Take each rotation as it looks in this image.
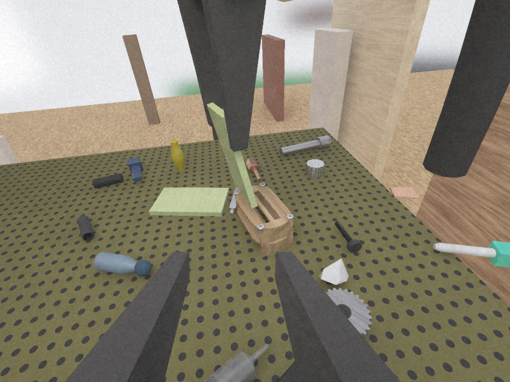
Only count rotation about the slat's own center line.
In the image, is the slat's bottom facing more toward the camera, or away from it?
Away

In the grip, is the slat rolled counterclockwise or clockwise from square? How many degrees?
2.0 deg clockwise
